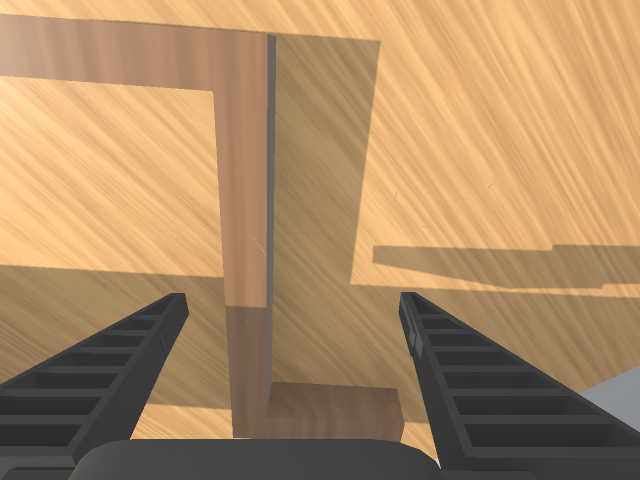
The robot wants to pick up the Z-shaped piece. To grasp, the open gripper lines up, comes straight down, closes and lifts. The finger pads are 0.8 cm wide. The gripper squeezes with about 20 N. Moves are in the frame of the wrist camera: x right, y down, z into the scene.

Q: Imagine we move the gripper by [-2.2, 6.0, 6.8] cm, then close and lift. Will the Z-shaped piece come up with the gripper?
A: No

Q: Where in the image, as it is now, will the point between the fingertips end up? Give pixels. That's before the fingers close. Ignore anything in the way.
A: [257, 403]
